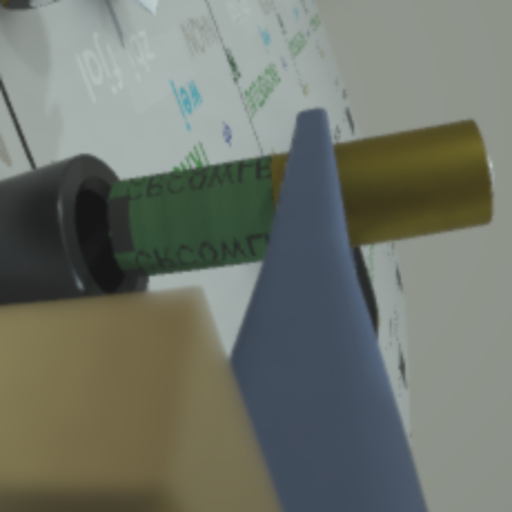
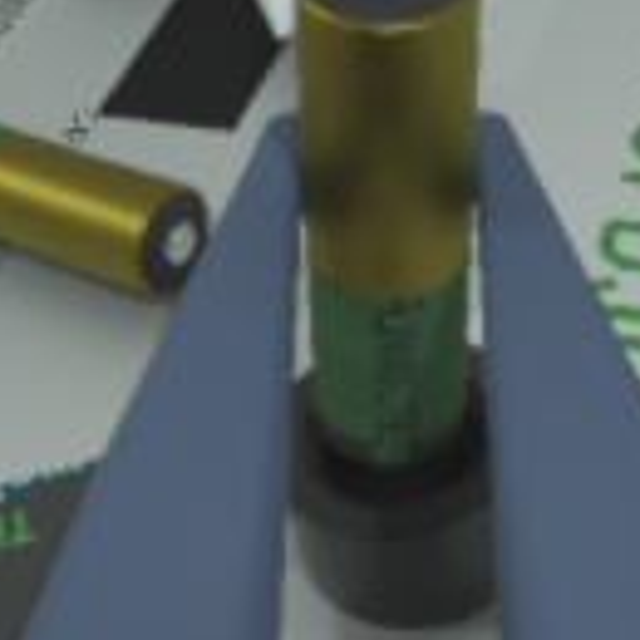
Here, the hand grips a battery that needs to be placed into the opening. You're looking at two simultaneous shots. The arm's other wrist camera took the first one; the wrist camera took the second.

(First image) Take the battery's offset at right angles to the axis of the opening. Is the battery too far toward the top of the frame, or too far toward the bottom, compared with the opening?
Too far toward the top
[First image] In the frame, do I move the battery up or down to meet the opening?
down
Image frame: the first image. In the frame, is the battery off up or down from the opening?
up
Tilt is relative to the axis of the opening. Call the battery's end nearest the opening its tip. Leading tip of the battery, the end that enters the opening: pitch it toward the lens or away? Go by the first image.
Away
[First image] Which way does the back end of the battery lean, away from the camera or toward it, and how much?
Away from the camera, 5 degrees.
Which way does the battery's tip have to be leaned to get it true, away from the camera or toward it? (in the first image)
Away
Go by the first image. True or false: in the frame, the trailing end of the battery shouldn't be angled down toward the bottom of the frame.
True
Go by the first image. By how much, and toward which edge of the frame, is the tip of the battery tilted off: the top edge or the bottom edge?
7° toward the top edge
